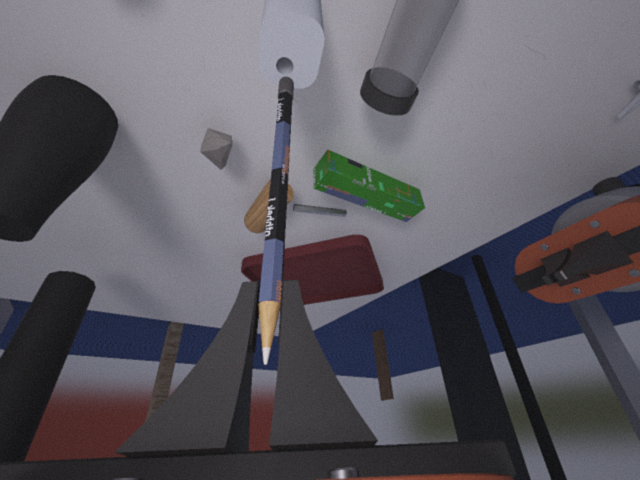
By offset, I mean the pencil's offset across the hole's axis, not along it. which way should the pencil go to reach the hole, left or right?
left
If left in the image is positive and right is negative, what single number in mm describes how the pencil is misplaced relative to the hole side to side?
-1 mm
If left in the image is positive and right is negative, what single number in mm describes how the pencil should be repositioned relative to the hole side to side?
+1 mm
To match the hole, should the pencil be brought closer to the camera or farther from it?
Closer
